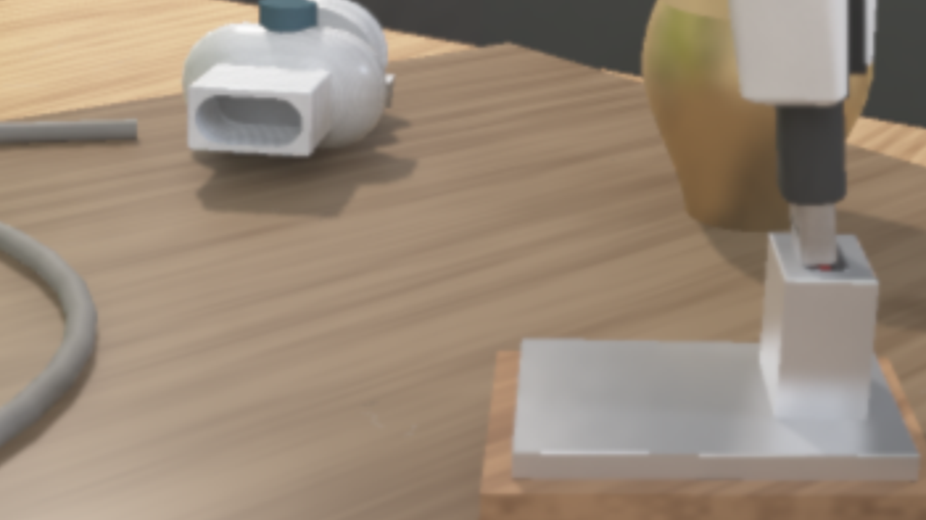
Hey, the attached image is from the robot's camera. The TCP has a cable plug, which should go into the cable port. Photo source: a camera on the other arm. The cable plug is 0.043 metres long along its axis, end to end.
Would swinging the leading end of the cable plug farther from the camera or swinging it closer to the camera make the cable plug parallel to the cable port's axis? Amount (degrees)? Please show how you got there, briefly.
Leading end at [813, 252]
20 mm back along its center line: [810, 138]
If it were straight, that would be at [822, 139]
The difference has a component of 0.1 px farther from the camera
At about 1.62 px/mm, that's 0.1 / 1.62 = 0.1 mm
Its rear end leans asin(0.1 / 20) = 0° that way
So: 0°
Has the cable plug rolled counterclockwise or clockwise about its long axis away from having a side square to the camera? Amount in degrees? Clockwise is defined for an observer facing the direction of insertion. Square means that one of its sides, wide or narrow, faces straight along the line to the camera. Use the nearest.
8° counterclockwise
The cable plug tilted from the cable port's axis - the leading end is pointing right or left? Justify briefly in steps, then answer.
Leading end at [813, 252]
20 mm back along its center line: [810, 138]
If it were straight, that would be at [822, 139]
The difference has a component of 12.3 px left
At about 6.0 px/mm, that's 12.3 / 6.0 = 2.1 mm
Its rear end leans asin(2.1 / 20) = 6° that way, so its leading end points right
So: right
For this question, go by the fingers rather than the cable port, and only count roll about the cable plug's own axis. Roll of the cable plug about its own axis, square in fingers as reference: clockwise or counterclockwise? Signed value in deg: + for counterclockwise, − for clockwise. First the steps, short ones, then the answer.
Across its leading end, its midline runs from [795, 254] to [831, 251]
Square in the fingers, that would run from [795, 251] to [831, 253]
So it's rolled about 20° counterclockwise
So: 20
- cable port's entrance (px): [822, 255]
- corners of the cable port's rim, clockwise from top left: [797, 241], [834, 242], [847, 270], [808, 270]
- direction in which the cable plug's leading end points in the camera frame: [0.03, 0.98, 0.21]
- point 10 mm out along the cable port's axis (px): [826, 199]
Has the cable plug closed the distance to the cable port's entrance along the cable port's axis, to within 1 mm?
yes
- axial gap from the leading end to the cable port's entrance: 0.5 mm
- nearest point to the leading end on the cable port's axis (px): [822, 253]
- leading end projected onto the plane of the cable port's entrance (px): [813, 255]
